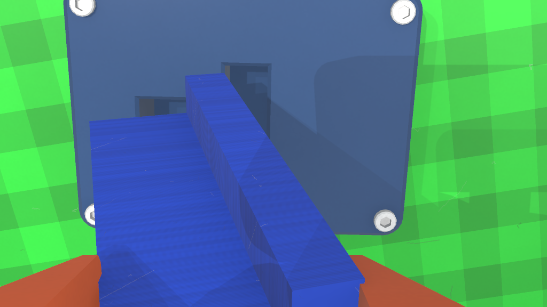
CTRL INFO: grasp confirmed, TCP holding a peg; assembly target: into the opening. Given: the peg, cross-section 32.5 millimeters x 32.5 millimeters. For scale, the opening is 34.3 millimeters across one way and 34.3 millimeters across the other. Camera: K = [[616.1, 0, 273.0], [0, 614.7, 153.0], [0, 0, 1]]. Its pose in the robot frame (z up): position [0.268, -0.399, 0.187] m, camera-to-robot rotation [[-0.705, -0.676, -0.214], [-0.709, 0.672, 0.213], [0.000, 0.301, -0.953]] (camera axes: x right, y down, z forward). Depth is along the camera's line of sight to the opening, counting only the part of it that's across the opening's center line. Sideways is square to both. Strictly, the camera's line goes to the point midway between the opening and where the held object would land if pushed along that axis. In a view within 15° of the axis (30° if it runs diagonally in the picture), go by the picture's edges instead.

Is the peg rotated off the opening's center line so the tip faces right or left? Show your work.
Tip at (160, 140)
50 mm back along its center line: (194, 253)
If it were straight, that would be at (108, 223)
The difference has a component of 90.9 px right
At about 5.82 px/mm, that's 90.9 / 5.82 = 15.6 mm
Its back end leans asin(15.6 / 50) = 18° that way, so its tip points left
So: left

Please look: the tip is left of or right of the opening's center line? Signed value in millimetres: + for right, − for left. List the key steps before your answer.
Tip at (160, 140), opening at (203, 128)
Gap along the axis ≈ 14.7 mm
Pushed straight in, it lands at (170, 125)
Its miss has a component of 30.9 px left
Scale that way ≈ 3.75 px/mm
Offset = 30.9 / 3.75 = 8.2 mm
So: -8.2

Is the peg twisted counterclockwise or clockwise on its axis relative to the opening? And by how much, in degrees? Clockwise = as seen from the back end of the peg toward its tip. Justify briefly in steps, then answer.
Across its tip, its midline runs from (92, 146) to (225, 134)
Matched to the opening, that would run from (92, 145) to (225, 135)
So it's rolled about 1° counterclockwise
So: counterclockwise, 1°

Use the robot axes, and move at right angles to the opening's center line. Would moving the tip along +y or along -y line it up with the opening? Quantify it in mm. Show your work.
Move right ≈ 8.2 mm, along [-0.96, -0.29, 0.00]
Move farther from the camera ≈ -3.3 mm, along [-0.29, 0.96, 0.00]
y: 8.2 × -0.29 + -3.3 × 0.96 = -5.5 mm
So: -y, 5.5 mm

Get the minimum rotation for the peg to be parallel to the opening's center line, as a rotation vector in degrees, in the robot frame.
[-6, 17, 0]

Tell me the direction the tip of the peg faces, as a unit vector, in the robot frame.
[0.30, 0.10, -0.95]

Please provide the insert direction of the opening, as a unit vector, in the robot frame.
[0.00, 0.00, -1.00]
